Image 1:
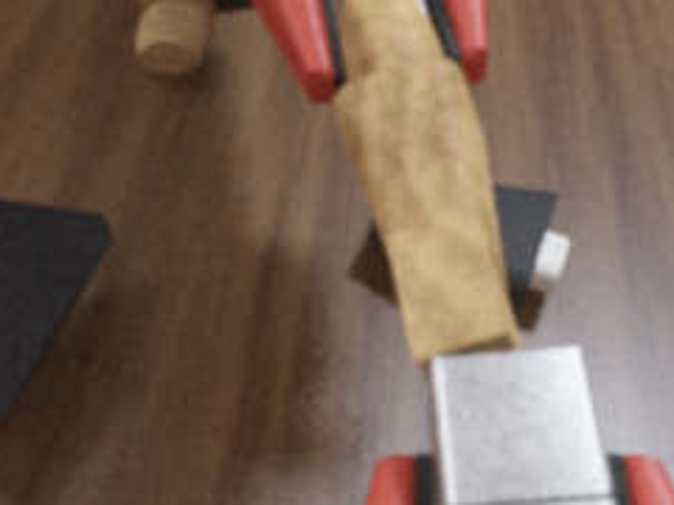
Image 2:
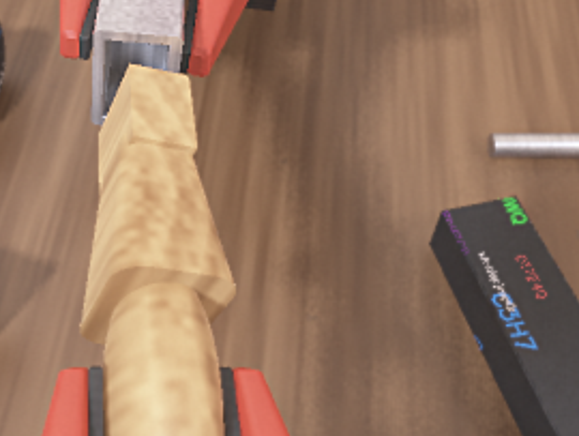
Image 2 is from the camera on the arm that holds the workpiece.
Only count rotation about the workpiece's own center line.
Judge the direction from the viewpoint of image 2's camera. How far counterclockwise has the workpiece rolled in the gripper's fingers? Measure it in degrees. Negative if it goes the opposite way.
-15
